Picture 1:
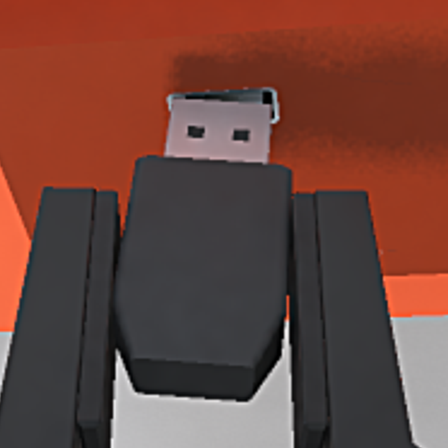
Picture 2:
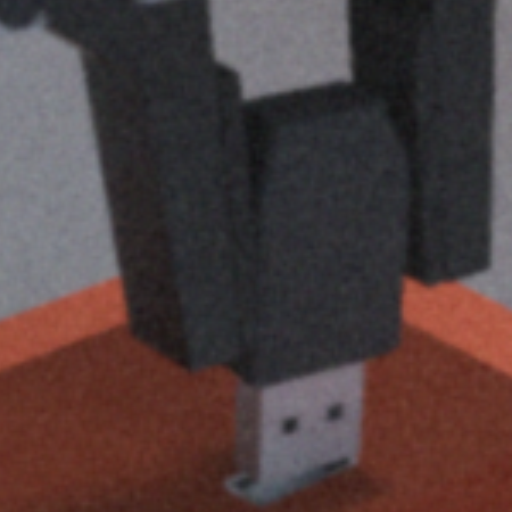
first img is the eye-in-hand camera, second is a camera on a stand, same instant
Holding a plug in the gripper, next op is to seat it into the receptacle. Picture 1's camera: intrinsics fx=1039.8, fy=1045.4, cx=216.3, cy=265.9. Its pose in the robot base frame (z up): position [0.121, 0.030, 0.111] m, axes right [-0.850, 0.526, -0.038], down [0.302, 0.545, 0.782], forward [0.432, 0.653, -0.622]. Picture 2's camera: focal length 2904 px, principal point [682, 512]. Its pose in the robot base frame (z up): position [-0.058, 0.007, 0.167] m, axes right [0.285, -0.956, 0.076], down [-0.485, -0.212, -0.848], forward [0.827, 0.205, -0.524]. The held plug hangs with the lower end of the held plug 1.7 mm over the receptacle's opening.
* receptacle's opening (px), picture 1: [223, 108]
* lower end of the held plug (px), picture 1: [222, 113]
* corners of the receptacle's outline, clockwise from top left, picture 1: [171, 96], [272, 90], [274, 119], [176, 125]
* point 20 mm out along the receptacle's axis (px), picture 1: [217, 233]
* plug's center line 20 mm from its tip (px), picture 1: [207, 241]
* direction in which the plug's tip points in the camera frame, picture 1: [0.08, -0.79, 0.61]
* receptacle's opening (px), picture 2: [291, 472]
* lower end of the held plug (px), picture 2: [297, 460]
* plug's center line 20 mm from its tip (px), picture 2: [304, 276]
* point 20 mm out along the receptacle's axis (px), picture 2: [292, 292]
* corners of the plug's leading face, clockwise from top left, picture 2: [232, 466], [334, 436], [360, 455], [258, 485]
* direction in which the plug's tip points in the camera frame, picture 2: [-0.10, 0.86, 0.49]
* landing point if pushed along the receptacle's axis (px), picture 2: [297, 475]
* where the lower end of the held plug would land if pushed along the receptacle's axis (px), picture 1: [222, 103]

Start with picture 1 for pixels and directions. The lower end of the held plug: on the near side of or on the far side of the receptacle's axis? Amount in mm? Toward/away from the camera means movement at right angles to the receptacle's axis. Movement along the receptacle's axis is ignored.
0.7 mm to the near side

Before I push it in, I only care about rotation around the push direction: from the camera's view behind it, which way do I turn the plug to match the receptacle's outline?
Counterclockwise

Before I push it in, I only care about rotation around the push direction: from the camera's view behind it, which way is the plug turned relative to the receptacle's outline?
Clockwise

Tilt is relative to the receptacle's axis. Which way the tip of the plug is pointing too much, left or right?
It points too much to the right.

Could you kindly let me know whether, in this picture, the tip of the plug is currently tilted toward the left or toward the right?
The tip is tilted toward the right.

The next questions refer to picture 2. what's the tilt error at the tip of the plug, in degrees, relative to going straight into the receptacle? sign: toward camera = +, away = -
+2°

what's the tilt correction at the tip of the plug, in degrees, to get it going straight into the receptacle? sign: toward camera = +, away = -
-2°

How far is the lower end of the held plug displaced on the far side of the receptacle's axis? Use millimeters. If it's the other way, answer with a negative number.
-0.5
